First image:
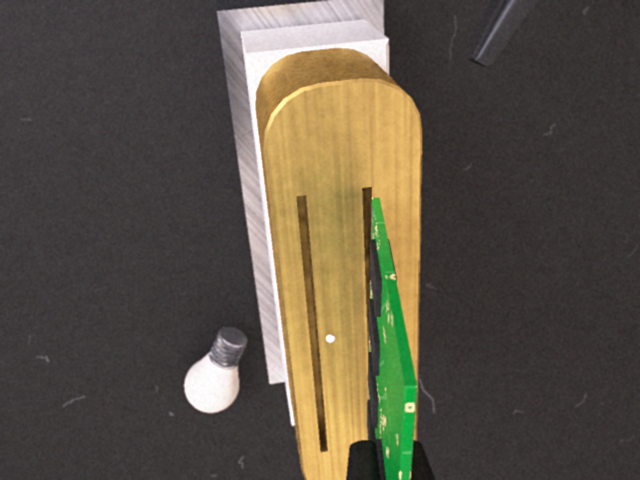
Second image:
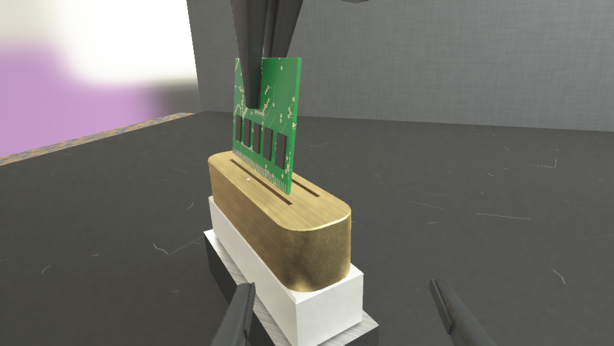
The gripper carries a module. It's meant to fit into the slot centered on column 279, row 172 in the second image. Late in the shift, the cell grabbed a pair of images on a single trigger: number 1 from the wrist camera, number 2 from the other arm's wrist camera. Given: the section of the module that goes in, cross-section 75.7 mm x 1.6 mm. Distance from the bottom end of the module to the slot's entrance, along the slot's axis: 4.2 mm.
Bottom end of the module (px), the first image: (372, 342)
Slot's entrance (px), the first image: (314, 340)
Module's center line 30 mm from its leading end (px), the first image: (384, 443)
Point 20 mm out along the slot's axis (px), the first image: (328, 399)
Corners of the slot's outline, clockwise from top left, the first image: (296, 201), (306, 200), (327, 448), (320, 449)
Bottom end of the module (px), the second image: (256, 170)
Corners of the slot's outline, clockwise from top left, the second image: (251, 155), (254, 155), (319, 195), (315, 196)
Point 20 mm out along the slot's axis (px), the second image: (277, 135)
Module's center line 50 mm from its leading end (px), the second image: (261, 68)
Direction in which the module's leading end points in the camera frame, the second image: [-0.09, 0.96, 0.27]
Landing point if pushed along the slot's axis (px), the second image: (256, 177)
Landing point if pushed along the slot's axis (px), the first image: (368, 331)

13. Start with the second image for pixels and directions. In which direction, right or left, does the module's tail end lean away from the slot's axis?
Right

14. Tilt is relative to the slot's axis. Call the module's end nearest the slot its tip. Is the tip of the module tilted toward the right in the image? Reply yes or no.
no

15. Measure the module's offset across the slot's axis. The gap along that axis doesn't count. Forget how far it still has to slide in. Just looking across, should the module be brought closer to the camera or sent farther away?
farther away

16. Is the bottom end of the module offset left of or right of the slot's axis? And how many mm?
Left, 12.0 mm

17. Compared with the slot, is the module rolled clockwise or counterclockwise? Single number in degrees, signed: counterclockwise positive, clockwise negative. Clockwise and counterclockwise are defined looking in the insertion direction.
-2

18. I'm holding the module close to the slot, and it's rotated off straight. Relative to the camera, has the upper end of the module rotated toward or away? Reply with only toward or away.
away
